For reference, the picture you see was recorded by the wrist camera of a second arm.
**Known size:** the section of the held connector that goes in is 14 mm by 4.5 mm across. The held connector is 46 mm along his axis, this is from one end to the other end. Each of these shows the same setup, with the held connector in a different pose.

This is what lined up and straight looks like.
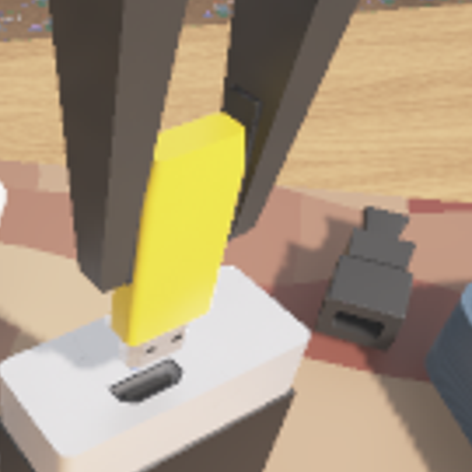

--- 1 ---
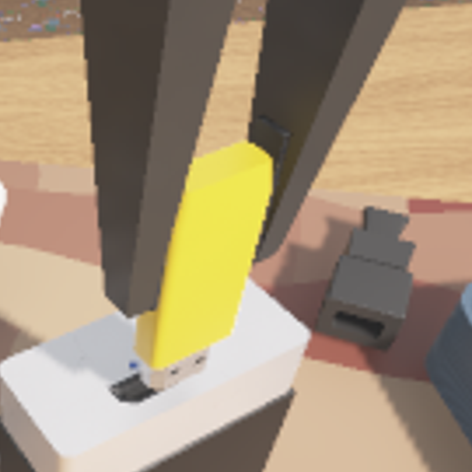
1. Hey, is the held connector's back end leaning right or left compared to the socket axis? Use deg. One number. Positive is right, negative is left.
-1

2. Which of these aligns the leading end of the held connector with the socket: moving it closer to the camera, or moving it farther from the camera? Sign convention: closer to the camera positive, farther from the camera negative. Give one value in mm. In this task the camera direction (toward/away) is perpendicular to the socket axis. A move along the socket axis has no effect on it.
-1.4

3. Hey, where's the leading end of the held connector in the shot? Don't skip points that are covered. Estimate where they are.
[176, 373]

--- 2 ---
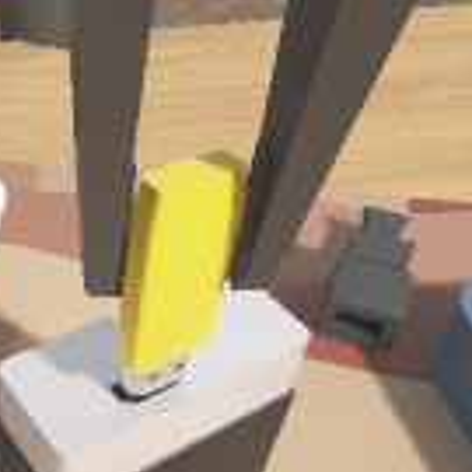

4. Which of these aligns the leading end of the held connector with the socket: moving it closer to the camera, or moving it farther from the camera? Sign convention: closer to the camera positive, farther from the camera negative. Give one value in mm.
-1.7

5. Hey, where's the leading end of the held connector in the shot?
[157, 379]
